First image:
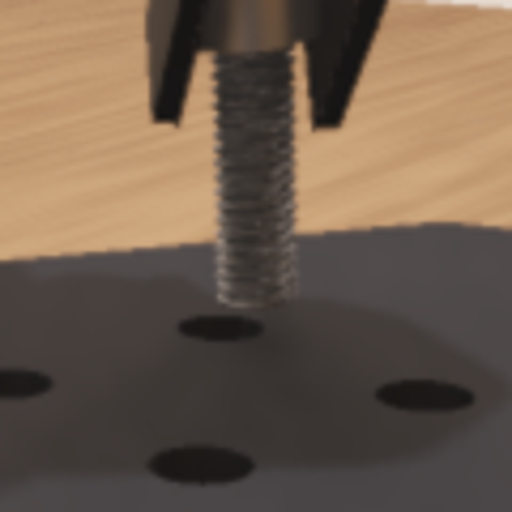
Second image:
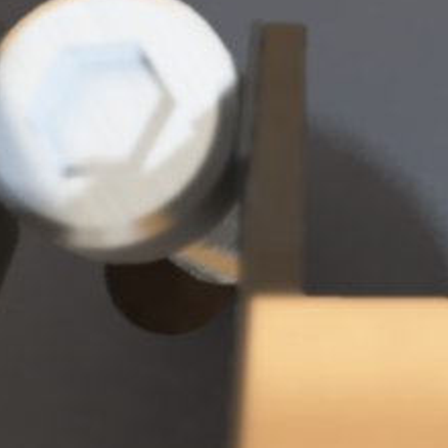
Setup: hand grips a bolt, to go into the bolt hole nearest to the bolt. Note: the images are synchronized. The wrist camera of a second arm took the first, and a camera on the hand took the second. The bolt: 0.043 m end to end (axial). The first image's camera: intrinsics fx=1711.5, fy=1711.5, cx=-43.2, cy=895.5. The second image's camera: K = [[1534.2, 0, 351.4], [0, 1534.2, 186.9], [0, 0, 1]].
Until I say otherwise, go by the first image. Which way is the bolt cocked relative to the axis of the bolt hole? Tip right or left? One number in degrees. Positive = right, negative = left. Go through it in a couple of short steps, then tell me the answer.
Tip at [257, 297]
30 mm back along its center line: [253, 79]
If it were straight, that would be at [273, 76]
The difference has a component of 19.9 px left
At about 7.33 px/mm, that's 19.9 / 7.33 = 2.7 mm
Its upper end leans asin(2.7 / 30) = 5° that way, so its tip points right
So: 5

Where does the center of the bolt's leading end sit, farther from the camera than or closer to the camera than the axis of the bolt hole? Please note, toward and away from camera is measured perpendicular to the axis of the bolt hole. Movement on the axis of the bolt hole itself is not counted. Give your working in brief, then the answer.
The first image: tip at [257, 297], bolt hole at [220, 327]
The second image: tip at [230, 223], bolt hole at [171, 268]
Let g be the gap along the axis, d the offset away from the first image's camera, and s the offset to the right in the first image
s ≈ 5.1 mm
In the first image it looks 4.3 mm out along the axis: 0.96 g + 0.28 d = 4.3
In the second image it looks 7.0 mm across the axis (right is positive): 0.79 d + 0.61 s = 7.0
Solving: g = 3.0 mm, d = 4.9 mm
So: Farther

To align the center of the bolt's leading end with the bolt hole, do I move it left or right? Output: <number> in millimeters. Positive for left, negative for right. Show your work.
Tip at [257, 297], bolt hole at [220, 327]
Gap along the axis ≈ 3.1 mm
Pushed straight in, it lands at [255, 318]
Its miss has a component of 34.6 px right
Scale that way ≈ 6.81 px/mm
Offset = 34.6 / 6.81 = 5.1 mm
So: 5.1

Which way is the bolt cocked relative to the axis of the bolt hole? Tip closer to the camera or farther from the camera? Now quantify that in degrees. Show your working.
If it were straight, the bolt would be seen about 74° from end-on
It's seen about 72° from end-on
Its upper end leans 74 - 72 = 2° closer to the camera, so its tip points farther from the camera
So: 2 degrees farther
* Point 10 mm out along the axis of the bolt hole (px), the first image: [224, 257]
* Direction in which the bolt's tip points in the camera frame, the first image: [0.12, 0.80, 0.59]
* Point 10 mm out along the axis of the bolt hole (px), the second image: [155, 248]
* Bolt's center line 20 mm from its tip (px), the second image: [180, 180]
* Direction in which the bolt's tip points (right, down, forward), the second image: [0.13, 0.20, 0.97]
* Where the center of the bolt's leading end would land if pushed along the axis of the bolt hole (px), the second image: [233, 230]

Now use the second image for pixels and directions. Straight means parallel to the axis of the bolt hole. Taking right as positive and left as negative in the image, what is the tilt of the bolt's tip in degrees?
6°

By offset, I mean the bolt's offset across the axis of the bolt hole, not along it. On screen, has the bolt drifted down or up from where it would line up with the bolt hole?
Up

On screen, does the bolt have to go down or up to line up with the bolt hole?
Down

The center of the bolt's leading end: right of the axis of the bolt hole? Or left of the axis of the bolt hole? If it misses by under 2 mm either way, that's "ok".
Right

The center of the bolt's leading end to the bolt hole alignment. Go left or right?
Left
